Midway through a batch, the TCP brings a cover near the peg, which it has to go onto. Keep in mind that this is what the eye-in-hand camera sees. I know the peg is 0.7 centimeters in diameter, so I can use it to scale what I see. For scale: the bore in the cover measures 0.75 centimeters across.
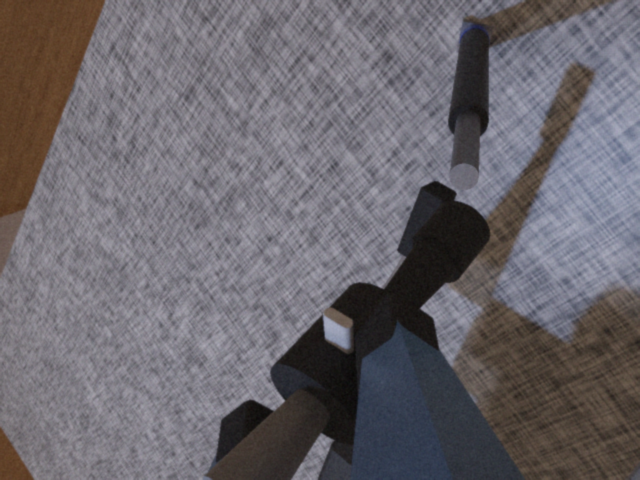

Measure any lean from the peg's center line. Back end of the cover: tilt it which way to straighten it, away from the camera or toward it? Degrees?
Toward the camera, 17°
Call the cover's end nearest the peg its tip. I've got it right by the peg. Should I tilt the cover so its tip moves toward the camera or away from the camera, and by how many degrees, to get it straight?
Tip away from the camera, 17°
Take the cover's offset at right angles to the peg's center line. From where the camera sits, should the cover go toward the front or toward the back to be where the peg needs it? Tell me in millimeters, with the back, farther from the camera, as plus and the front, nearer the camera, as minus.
+1.0 mm
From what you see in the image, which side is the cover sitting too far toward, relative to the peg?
The right
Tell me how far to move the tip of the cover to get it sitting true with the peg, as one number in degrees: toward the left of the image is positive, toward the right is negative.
27°
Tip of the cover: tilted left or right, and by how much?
Right by 27°
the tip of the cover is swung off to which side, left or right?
right
